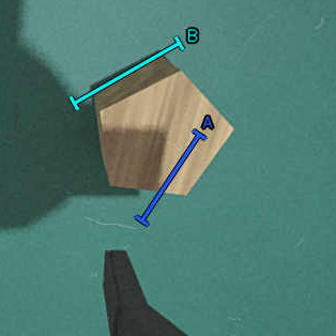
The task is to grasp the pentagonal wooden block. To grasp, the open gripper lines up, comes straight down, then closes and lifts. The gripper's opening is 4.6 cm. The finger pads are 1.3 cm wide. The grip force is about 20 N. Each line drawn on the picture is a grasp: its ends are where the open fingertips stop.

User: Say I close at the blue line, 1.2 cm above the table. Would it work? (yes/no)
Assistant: no
